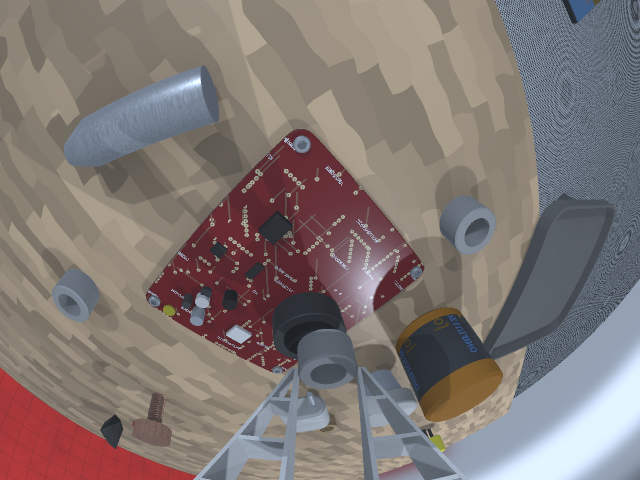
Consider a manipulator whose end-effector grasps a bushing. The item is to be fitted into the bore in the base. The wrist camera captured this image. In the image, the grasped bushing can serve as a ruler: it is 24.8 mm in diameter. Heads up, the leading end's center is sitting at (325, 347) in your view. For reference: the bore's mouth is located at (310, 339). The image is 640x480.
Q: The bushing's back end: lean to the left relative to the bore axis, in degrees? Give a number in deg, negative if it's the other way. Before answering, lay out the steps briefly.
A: Leading end at (325, 347)
10 mm back along its center line: (327, 365)
If it were straight, that would be at (329, 365)
The difference has a component of 1.8 px to the left
At about 2.36 px/mm, that's 1.8 / 2.36 = 0.8 mm
Its back end leans asin(0.8 / 10) = 5° that way, so its leading end points to the right
Final answer: 5

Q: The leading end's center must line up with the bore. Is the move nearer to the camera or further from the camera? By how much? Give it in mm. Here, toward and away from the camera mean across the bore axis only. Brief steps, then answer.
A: Leading end at (325, 347), bore at (310, 339)
Gap along the axis ≈ 7.3 mm
Pushed straight in, it lands at (322, 336)
Its miss has a component of 1.1 px nearer to the camera
Scale that way ≈ 1.32 px/mm
Offset = 1.1 / 1.32 = 0.8 mm
Final answer: Further, 0.8 mm

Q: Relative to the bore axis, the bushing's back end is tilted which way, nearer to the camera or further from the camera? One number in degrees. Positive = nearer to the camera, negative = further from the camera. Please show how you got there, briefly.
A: If it were straight, the bushing would be seen about 53° from end-on
It's seen about 49° from end-on
Its back end leans 53 - 49 = 4° nearer to the camera, so its leading end points further from the camera
Final answer: 4

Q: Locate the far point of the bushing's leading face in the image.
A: (327, 364)

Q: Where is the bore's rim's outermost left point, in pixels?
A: (283, 344)

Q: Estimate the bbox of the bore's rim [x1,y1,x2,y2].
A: [283, 321, 337, 355]

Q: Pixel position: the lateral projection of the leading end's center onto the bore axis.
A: (312, 351)
